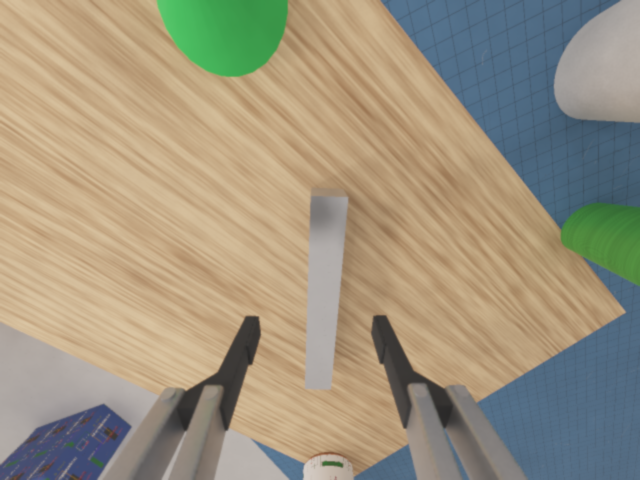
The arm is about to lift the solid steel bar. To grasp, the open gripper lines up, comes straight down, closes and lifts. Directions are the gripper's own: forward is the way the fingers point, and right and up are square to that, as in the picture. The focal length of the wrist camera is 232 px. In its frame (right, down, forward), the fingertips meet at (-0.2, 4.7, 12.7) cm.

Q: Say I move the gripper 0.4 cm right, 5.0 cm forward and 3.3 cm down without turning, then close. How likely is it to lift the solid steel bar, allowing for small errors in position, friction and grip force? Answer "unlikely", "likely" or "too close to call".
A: too close to call
